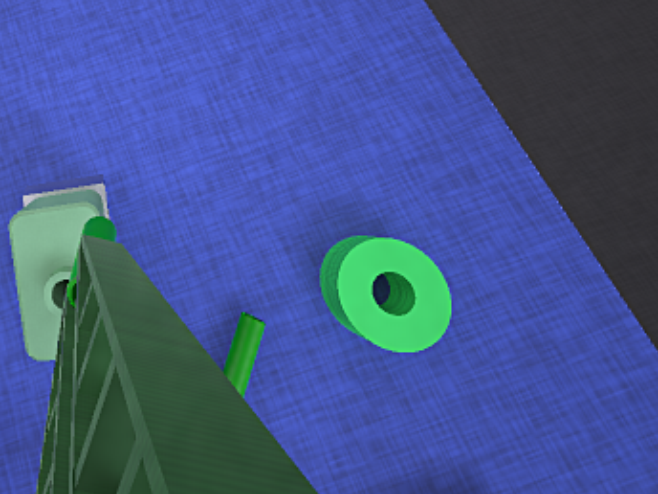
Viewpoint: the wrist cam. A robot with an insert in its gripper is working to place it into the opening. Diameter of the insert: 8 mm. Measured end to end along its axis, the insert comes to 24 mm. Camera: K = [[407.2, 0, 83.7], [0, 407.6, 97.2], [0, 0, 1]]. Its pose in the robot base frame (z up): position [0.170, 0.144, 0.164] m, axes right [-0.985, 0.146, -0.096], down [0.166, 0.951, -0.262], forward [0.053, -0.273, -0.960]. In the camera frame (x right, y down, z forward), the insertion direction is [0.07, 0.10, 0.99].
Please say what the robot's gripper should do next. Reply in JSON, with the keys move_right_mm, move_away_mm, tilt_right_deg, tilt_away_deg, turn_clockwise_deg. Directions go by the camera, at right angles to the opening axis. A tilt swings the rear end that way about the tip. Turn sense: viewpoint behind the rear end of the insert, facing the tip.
{"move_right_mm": -4.6, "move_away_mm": 23.7, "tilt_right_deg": 0, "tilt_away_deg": -14, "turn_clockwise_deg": 0}
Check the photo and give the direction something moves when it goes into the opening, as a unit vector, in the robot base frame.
[0.00, -0.17, -0.99]
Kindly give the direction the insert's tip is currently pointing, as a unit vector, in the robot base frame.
[-0.09, -0.39, -0.92]
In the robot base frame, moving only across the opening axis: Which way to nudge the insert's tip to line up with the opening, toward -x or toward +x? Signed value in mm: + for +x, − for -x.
+13.6
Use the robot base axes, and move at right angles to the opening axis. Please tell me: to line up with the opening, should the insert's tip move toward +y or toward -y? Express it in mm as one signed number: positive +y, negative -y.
+19.6
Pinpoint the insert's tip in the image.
(99, 232)
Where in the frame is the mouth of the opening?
(65, 294)
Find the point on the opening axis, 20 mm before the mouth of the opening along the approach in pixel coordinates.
(56, 327)
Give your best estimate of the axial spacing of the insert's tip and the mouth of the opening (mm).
19.6
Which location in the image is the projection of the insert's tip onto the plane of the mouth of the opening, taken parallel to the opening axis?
(101, 216)
